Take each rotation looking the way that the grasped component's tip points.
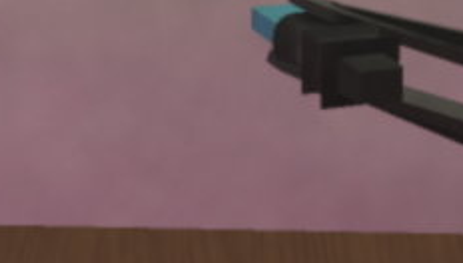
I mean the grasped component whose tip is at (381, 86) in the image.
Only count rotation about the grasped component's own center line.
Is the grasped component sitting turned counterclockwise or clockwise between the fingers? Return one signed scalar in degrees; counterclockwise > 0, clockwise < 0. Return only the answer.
-22

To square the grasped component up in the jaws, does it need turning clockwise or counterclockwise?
counterclockwise
